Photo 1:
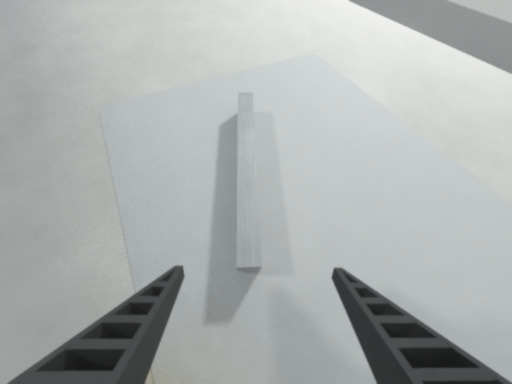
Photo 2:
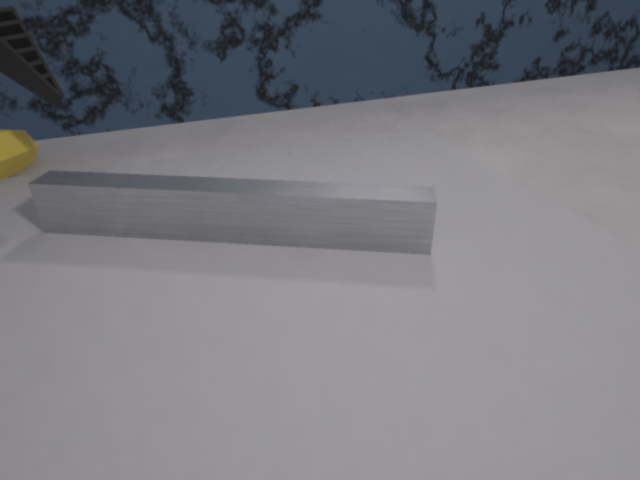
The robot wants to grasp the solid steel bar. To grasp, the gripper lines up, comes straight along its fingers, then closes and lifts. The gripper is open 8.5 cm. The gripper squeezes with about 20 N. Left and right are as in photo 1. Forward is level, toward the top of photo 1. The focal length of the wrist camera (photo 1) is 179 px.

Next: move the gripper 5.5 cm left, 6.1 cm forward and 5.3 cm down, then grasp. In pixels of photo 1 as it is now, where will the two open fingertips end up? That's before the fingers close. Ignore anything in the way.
(155, 207) and (242, 209)

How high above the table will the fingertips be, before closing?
0.8 cm

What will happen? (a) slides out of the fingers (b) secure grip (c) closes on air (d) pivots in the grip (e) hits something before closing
e

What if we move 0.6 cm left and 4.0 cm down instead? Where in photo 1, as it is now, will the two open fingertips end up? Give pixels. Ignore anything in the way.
(192, 276) and (303, 277)
